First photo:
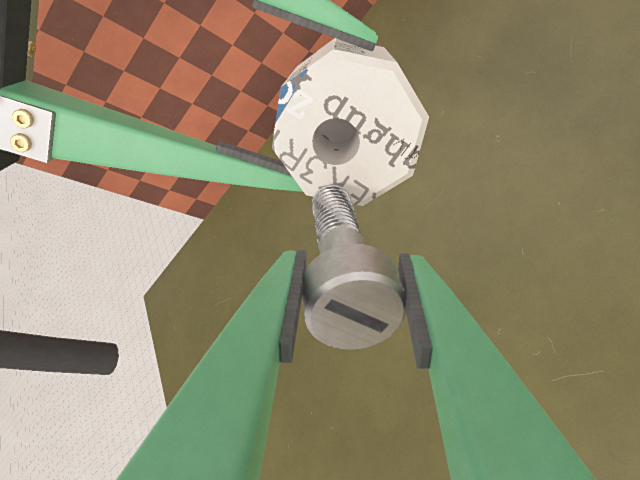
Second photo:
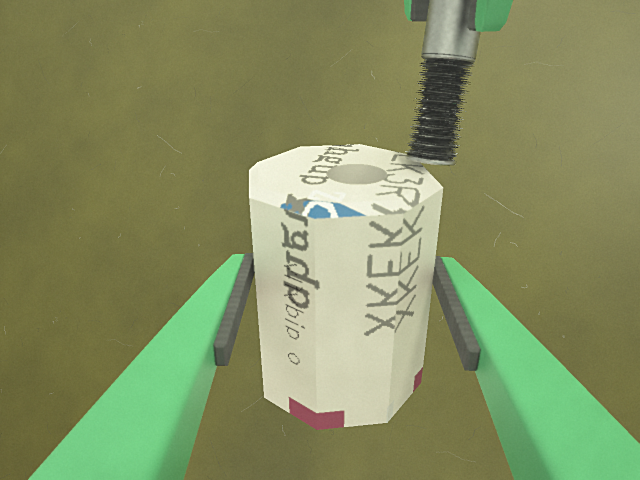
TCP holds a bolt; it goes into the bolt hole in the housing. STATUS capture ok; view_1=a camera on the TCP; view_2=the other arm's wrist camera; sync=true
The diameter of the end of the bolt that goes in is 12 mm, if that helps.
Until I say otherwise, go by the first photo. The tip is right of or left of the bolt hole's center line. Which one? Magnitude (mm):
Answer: 0 mm
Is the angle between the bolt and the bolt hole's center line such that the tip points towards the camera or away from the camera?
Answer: Towards
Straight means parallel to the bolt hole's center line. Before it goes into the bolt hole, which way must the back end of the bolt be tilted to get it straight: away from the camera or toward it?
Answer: The back end must be tilted 9° toward the camera.
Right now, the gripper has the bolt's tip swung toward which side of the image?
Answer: Left
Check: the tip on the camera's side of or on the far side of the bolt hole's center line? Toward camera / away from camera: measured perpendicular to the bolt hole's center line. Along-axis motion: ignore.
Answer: Far side
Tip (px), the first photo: [331, 201]
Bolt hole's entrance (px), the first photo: [335, 142]
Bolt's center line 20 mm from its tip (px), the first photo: [339, 239]
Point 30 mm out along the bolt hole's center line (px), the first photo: [333, 174]
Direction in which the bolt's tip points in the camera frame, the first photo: [-0.10, -0.57, 0.82]
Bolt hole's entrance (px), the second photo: [356, 173]
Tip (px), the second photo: [430, 161]
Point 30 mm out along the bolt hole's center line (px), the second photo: [360, 28]
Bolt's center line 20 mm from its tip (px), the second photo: [445, 70]
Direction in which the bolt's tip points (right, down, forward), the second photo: [-0.11, 0.95, 0.28]
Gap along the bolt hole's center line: 1 mm
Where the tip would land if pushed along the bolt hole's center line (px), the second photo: [429, 167]
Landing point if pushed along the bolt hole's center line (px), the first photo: [331, 200]
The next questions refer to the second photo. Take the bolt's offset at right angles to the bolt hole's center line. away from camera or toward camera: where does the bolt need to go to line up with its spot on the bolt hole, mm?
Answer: toward camera, 7 mm
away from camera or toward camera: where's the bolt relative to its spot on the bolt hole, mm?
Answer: away from camera, 7 mm
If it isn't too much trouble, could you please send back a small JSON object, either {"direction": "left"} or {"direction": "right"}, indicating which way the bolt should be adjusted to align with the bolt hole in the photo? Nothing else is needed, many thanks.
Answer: {"direction": "left"}
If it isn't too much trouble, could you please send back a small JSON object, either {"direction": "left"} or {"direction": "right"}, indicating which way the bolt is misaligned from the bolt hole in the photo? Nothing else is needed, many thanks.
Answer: {"direction": "right"}
